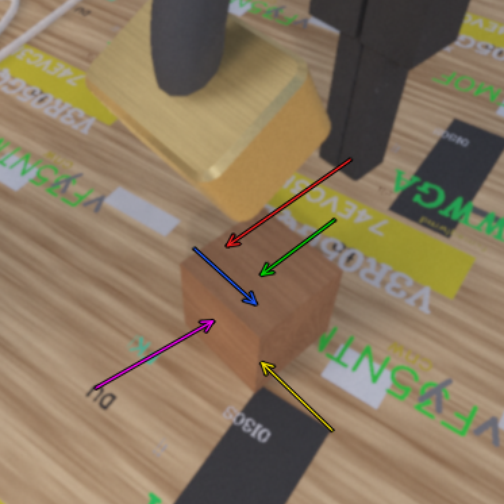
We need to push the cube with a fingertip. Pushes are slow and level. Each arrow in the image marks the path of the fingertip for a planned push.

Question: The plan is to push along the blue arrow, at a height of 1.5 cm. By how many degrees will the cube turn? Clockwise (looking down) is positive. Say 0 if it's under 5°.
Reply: 0
